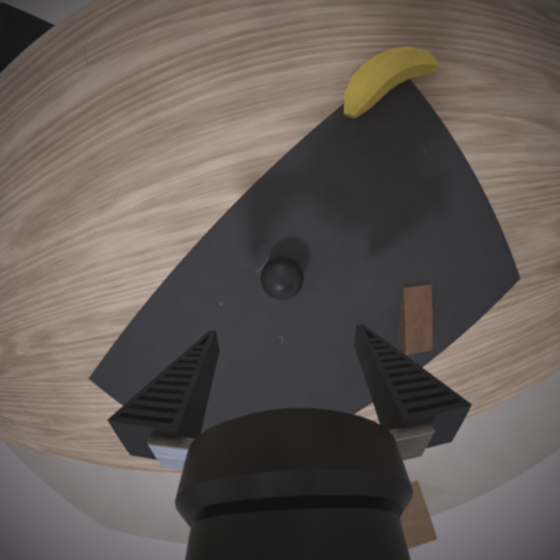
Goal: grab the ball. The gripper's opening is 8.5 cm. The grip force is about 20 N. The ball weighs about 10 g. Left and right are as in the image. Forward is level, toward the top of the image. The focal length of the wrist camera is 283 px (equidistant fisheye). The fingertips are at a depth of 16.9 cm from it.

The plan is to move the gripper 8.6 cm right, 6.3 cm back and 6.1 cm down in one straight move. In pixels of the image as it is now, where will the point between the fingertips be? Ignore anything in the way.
(375, 354)

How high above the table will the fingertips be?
0.5 cm

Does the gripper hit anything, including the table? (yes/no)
yes
